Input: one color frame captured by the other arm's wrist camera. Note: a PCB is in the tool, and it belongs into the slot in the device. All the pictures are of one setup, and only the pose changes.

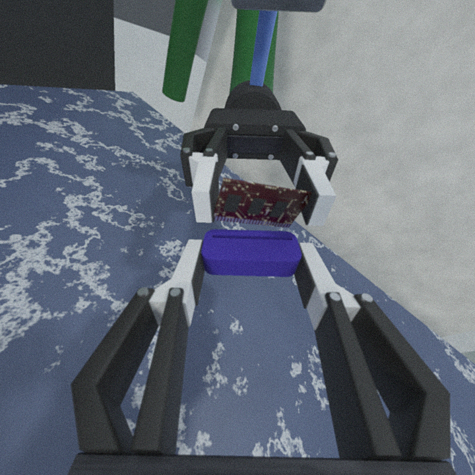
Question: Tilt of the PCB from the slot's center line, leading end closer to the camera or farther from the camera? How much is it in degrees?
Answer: Farther, 6°
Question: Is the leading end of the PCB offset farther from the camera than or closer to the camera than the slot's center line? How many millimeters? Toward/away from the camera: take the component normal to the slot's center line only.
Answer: Farther, 2.9 mm
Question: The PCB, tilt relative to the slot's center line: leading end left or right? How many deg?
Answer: Left, 16°
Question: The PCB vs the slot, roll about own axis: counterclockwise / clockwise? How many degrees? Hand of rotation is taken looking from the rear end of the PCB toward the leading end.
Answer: Counterclockwise, 9°
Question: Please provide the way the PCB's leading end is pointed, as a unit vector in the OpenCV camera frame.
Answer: [-0.28, 0.58, 0.77]
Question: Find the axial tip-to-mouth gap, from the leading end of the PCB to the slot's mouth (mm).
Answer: 9.7 mm

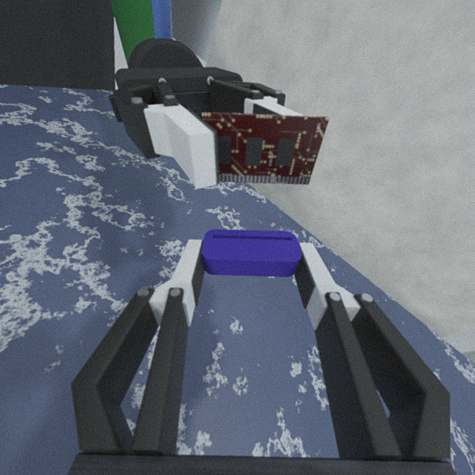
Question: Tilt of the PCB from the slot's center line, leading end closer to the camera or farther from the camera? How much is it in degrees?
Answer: 0°
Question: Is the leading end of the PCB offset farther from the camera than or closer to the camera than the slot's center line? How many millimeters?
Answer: 0.0 mm
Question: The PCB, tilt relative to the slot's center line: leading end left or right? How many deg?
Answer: 0°
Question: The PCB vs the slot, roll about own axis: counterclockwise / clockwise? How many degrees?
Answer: 0°
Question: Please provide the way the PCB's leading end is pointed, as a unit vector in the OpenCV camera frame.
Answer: [-0.03, 0.70, 0.71]
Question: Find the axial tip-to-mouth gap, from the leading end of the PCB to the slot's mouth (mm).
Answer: 40.0 mm

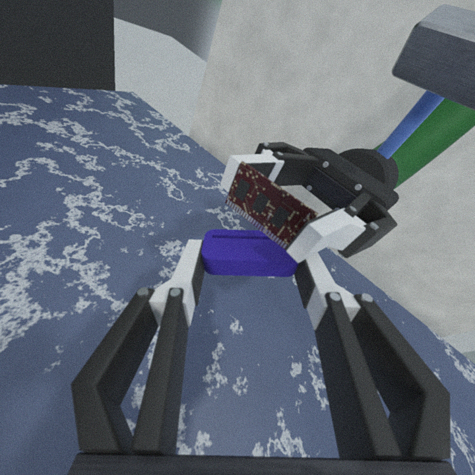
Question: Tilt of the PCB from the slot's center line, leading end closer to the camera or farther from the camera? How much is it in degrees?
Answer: Closer, 4°
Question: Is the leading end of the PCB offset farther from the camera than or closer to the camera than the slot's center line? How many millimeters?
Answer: Farther, 2.9 mm
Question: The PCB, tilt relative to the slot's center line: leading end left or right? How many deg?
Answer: Left, 19°
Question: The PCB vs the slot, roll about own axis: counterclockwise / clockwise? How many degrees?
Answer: Clockwise, 36°
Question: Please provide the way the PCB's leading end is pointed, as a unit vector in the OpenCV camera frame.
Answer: [-0.35, 0.67, 0.65]
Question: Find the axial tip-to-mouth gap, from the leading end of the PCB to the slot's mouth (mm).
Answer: 7.9 mm

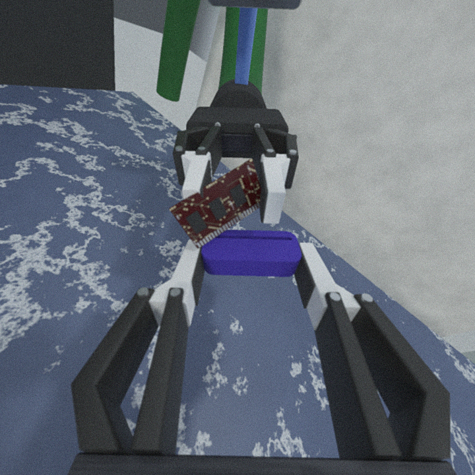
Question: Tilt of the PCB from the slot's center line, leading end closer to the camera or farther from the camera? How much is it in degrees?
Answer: Closer, 1°
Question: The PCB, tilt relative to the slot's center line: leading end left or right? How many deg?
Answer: Right, 22°
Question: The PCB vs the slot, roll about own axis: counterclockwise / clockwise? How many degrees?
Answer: Counterclockwise, 31°
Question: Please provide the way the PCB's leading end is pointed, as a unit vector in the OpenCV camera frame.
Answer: [0.34, 0.69, 0.64]
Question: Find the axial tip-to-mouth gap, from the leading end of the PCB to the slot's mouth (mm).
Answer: 10.3 mm
